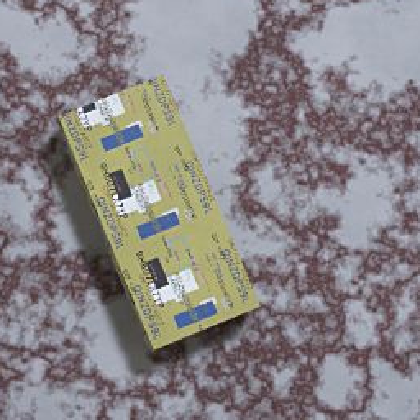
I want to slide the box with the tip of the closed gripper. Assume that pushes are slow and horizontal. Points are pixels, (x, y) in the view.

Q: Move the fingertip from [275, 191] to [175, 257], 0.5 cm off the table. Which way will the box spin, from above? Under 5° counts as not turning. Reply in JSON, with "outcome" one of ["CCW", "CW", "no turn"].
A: {"outcome": "CW"}
